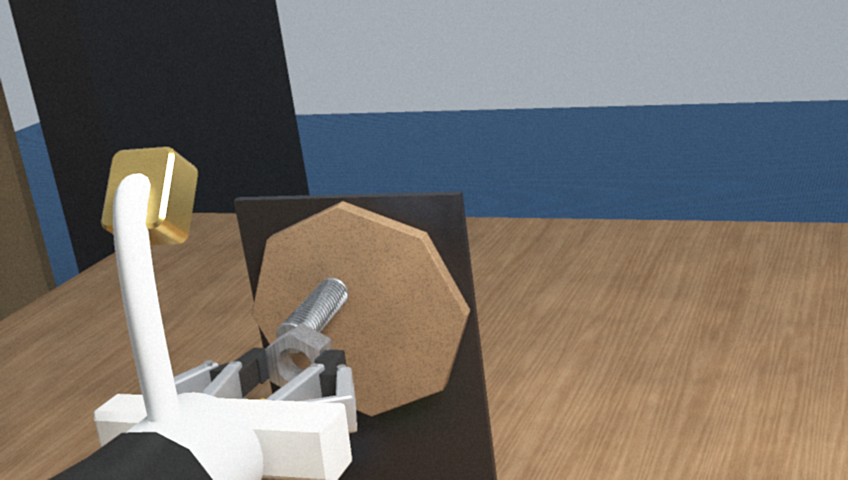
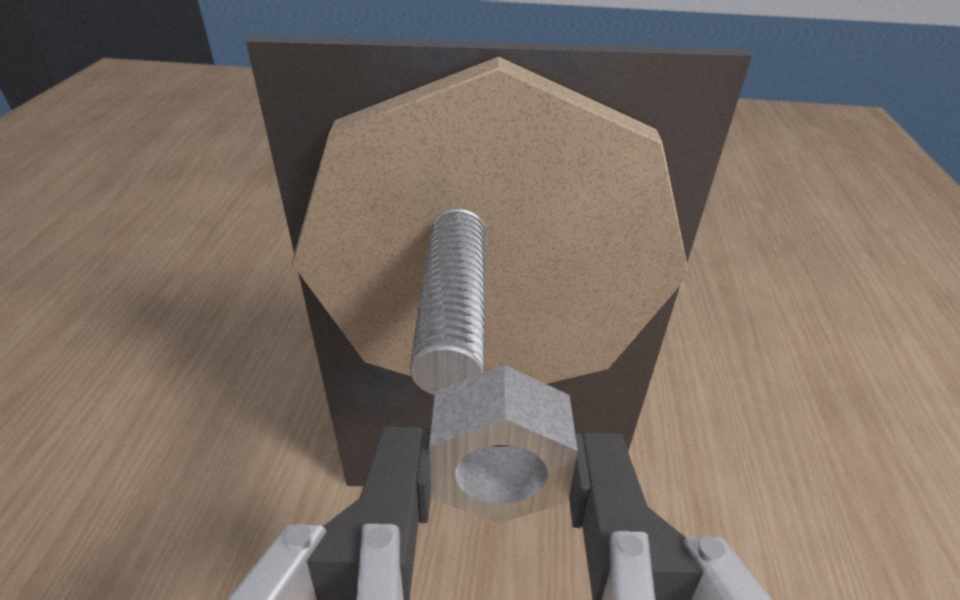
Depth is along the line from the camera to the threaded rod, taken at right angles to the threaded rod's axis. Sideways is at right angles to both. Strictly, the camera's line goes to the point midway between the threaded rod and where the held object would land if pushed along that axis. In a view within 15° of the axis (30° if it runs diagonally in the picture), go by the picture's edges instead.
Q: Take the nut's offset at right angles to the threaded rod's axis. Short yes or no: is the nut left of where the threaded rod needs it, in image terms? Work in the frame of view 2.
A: No
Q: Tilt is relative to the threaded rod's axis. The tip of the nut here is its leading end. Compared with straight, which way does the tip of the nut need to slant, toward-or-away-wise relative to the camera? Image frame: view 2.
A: Toward the camera
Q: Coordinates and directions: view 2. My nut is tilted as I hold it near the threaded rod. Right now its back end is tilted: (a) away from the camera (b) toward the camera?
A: b
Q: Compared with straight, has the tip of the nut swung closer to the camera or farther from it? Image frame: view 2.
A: farther
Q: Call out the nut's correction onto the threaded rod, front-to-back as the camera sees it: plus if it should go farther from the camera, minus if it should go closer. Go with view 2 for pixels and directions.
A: -3 mm
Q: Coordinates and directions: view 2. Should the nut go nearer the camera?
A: Yes
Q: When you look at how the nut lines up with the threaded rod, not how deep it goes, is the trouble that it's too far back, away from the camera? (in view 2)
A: Yes
